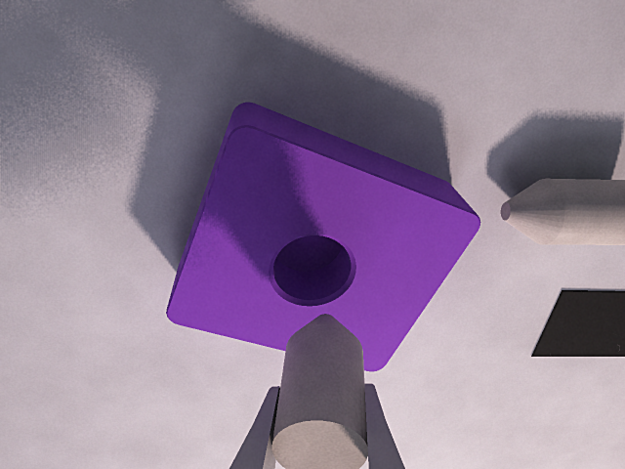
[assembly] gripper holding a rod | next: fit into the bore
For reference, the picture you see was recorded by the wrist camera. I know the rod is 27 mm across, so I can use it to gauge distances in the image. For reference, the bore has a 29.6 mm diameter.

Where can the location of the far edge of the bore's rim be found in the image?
(318, 301)

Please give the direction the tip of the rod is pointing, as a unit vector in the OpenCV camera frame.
[0.06, -0.52, 0.85]

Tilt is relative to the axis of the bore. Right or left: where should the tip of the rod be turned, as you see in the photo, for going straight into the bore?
left

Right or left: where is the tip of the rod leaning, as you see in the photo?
right

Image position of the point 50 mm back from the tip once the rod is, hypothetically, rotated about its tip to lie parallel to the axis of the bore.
(347, 438)

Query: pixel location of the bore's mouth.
(312, 271)

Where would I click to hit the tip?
(325, 321)

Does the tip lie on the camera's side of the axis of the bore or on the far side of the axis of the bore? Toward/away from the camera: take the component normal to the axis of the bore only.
far side

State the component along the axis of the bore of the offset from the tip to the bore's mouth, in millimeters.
8 mm

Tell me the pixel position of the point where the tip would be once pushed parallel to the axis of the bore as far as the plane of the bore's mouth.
(323, 307)
